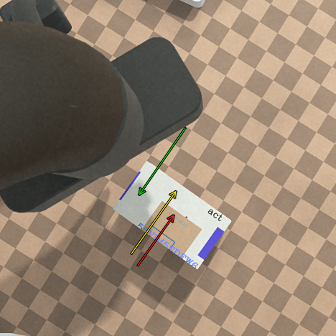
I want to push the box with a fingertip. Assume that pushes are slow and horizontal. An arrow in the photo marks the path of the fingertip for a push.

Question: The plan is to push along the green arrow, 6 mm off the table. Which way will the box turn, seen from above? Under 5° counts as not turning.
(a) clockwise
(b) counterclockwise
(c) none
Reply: b
